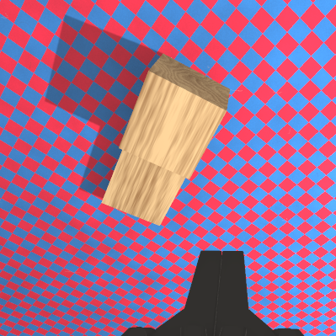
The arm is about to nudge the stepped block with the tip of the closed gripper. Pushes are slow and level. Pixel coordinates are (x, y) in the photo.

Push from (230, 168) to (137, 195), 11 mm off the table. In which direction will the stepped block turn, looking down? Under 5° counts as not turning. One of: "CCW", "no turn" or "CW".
CW
